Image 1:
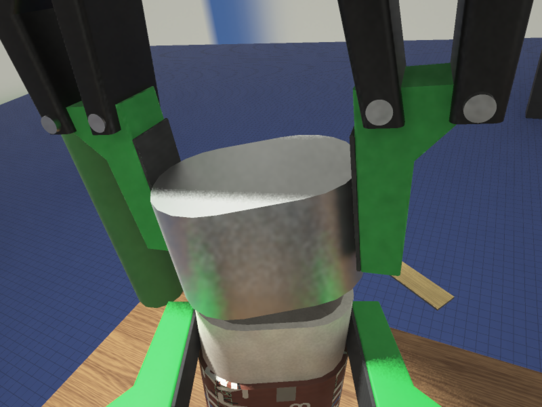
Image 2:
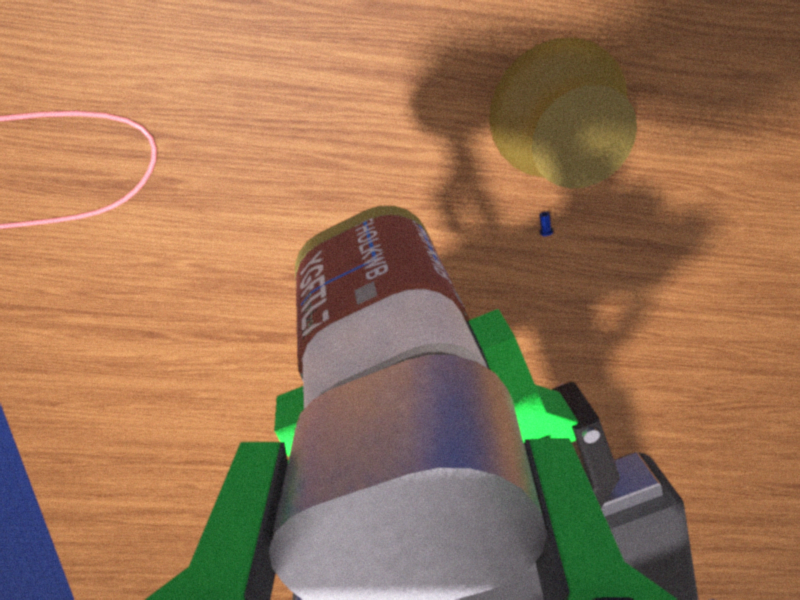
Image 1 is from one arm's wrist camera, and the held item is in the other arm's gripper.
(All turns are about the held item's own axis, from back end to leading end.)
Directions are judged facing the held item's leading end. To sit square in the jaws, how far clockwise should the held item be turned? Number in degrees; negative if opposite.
-25
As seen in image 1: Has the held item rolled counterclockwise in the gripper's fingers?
yes
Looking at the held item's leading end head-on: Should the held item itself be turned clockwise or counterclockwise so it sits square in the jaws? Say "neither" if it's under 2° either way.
counterclockwise
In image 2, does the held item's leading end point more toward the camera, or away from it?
away
